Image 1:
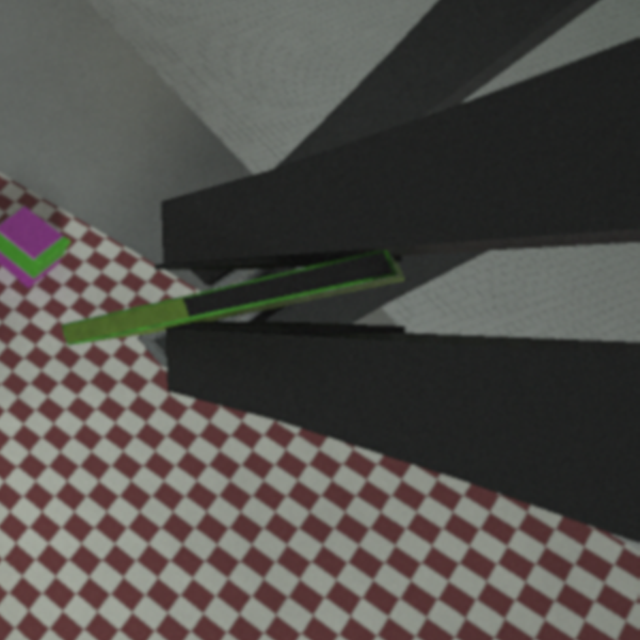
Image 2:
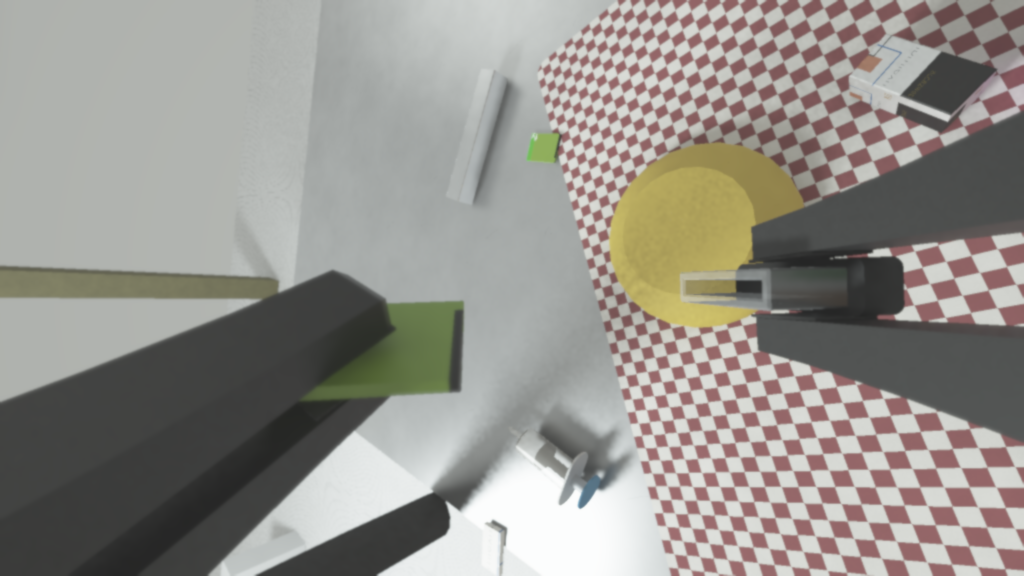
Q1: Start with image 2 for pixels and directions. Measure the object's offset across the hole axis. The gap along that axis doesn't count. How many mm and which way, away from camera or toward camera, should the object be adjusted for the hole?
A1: 9.2 mm away from the camera.
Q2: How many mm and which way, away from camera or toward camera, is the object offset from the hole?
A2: 9.2 mm toward the camera.
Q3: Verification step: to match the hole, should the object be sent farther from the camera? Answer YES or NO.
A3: YES
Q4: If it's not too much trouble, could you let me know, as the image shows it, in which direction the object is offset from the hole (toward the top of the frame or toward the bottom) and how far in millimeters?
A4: Toward the bottom of the frame, 7.4 mm
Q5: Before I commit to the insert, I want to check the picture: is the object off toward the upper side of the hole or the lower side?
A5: It's off toward the lower side in the picture.
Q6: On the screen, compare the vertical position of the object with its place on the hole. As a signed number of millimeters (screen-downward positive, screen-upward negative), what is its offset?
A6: +7.4 mm
